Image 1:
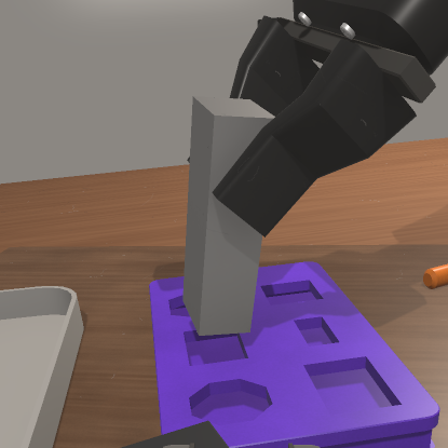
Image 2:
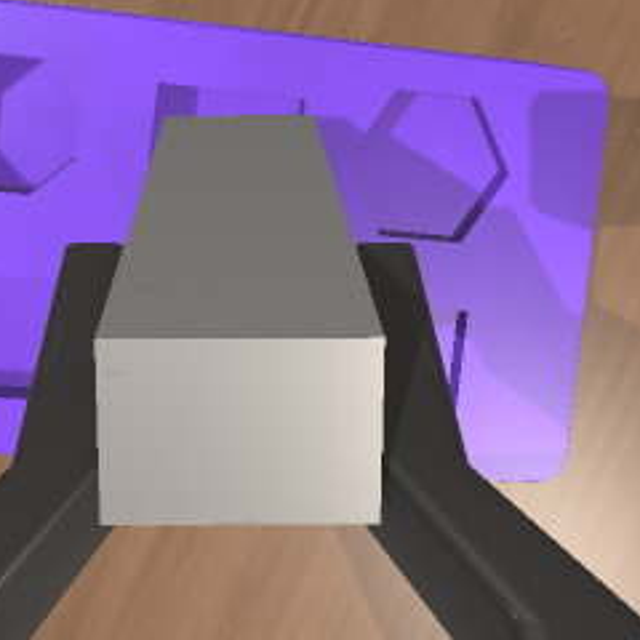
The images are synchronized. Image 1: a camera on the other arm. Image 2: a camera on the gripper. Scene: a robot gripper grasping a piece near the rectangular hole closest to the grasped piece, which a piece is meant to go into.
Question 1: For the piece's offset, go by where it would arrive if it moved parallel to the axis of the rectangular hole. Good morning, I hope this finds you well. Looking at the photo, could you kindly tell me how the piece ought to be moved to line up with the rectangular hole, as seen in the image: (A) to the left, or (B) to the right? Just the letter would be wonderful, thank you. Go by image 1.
A

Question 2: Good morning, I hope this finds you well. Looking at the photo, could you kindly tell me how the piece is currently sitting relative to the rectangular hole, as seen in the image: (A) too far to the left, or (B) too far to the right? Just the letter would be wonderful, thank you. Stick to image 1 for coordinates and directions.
B

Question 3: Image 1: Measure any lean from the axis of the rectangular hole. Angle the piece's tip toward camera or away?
toward

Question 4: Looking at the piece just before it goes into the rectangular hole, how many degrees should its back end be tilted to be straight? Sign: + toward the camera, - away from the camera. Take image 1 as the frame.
-5°

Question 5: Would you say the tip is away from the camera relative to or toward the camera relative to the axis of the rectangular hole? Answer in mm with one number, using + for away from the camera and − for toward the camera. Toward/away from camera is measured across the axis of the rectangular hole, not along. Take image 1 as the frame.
2

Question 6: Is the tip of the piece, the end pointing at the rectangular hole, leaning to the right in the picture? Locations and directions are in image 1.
No

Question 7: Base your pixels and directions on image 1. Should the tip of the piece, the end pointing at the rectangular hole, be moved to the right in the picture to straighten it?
Yes

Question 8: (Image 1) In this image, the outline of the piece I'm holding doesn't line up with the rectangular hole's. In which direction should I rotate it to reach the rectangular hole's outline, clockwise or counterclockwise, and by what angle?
Clockwise, 8°.

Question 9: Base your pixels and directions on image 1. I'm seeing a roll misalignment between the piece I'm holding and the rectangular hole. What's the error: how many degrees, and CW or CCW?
8° CCW
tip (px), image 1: [215, 315]
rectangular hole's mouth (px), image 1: [214, 344]
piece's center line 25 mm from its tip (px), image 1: [220, 258]
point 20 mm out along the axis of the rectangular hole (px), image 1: [209, 299]
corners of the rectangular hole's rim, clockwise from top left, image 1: [183, 331], [236, 324], [248, 358], [189, 366]
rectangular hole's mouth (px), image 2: [226, 145]
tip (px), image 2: [239, 166]
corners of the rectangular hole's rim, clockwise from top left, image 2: [157, 82], [305, 98], [292, 208], [144, 194]
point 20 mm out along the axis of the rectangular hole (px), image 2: [237, 165]
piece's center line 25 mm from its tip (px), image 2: [239, 218]
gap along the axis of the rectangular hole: 12 mm
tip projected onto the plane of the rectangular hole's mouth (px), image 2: [232, 154]
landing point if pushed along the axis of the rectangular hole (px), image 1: [217, 342]

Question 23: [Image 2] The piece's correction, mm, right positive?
-1 mm

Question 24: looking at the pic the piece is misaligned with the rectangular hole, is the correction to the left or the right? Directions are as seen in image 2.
to the left
